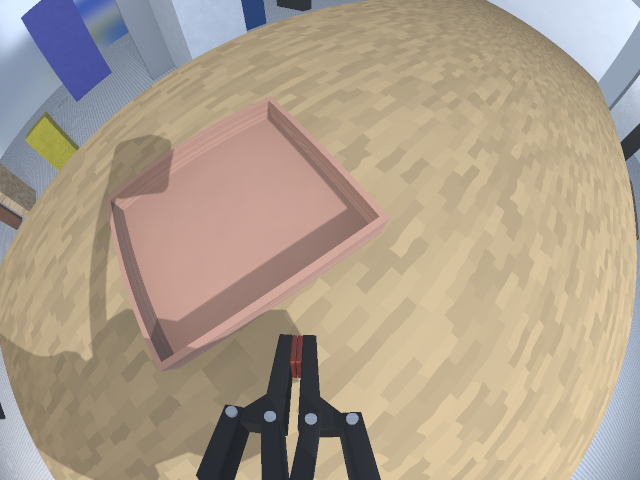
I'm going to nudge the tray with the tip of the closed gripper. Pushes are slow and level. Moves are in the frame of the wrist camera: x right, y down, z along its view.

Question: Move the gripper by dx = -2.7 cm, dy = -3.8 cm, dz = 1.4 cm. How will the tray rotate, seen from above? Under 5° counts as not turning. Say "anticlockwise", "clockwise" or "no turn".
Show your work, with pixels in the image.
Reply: The push goes from [298, 344] to [250, 264].
In the image, it goes mostly up.
The center of mass is at [222, 214]. Projected to the push's height, it's at [218, 210].
The push's line passes through the center of mass.
Pushing up, through the center of mass, slides it with almost no turn.
Answer: no turn

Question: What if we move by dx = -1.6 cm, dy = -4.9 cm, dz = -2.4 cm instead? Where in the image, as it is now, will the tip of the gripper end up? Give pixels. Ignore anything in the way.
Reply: [249, 247]

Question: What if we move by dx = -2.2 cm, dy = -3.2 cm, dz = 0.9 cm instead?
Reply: [256, 278]

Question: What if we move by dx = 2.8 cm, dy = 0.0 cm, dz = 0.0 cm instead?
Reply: [354, 344]

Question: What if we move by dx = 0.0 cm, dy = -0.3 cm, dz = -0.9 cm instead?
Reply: [297, 346]
